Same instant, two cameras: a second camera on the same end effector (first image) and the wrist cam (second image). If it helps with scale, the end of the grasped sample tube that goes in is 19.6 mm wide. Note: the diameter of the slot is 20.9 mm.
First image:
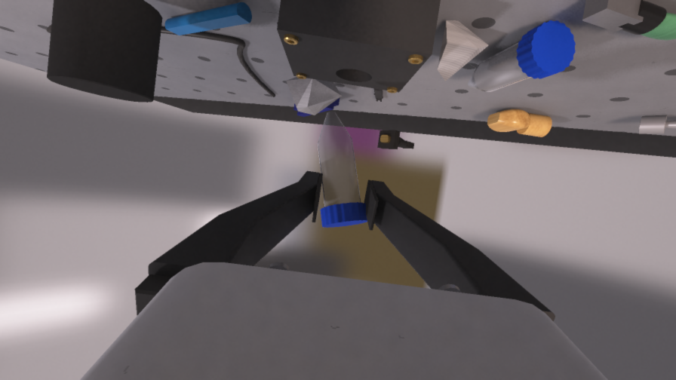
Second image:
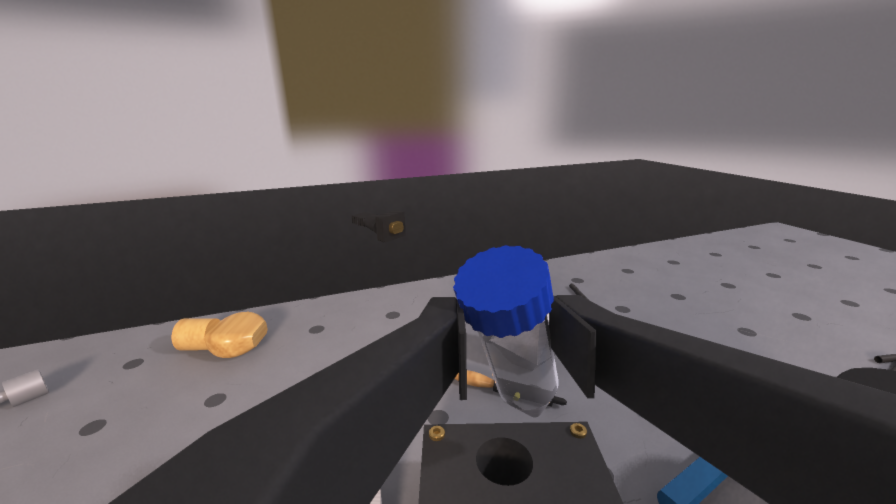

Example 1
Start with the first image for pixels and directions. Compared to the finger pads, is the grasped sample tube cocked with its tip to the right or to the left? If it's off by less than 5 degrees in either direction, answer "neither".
Left
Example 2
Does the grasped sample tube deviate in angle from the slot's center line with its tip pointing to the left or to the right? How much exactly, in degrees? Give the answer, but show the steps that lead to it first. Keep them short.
Tip at x=331, y=113
50 mm back along its center line: x=342, y=198
If it were straight, that would be at x=319, y=199
The difference has a component of 22.3 px to the right
At about 1.78 px/mm, that's 22.3 / 1.78 = 12.5 mm
Its back end leans asin(12.5 / 50) = 14° that way, so its tip points to the left
Answer: Left, 14 degrees
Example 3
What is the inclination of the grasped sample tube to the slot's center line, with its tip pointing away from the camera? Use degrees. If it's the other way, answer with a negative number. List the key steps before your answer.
If it were straight, the grasped sample tube would be seen about 79° from end-on
It's seen about 63° from end-on
Its back end leans 79 - 63 = 16° nearer to the camera, so its tip points further from the camera
Answer: 16
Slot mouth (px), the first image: x=353, y=75
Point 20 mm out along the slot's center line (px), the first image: x=348, y=110
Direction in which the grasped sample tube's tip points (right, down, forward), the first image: [-0.12, -0.97, 0.21]
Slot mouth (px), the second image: x=504, y=459
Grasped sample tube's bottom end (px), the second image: x=534, y=410
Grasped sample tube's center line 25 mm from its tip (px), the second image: x=523, y=367
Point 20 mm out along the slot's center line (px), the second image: x=506, y=417
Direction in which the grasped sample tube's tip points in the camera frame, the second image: [0.27, 0.77, 0.58]
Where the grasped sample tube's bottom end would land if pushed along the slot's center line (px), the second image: x=530, y=459
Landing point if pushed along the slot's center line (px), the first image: x=336, y=73
